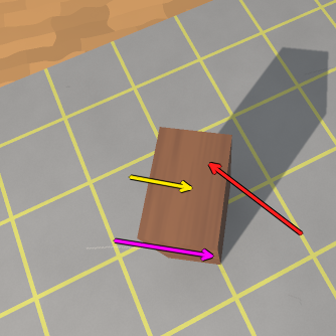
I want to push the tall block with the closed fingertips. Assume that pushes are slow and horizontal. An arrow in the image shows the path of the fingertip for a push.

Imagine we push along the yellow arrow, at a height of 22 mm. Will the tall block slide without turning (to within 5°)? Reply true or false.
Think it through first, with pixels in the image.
The push goes from (131, 177) to (189, 187).
In the image, it goes mostly right.
The center of mass is at (195, 206). Projected to the push's height, it's at (197, 213).
The push's line passes above the center of mass.
Pushing right, above the center of mass, turns it clockwise.
Answer: false
